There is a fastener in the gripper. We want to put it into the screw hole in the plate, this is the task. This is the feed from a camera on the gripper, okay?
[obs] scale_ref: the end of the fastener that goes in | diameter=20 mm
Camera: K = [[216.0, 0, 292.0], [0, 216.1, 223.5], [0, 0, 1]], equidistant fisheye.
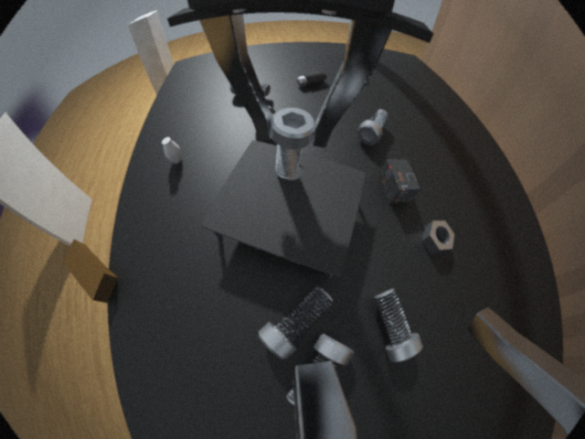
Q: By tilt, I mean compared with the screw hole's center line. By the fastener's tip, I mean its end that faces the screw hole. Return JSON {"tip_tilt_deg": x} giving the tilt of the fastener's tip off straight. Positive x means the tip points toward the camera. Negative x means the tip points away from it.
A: {"tip_tilt_deg": -4}

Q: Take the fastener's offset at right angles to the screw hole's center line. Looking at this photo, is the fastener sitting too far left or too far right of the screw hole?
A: It's sitting too far left.

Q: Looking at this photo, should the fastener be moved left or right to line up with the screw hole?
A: It should be moved right.

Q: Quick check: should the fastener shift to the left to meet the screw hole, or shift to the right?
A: It should shift to the right.

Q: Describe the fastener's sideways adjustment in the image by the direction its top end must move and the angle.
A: Left, 5°

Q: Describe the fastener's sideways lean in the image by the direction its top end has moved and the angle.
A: Right, 5°
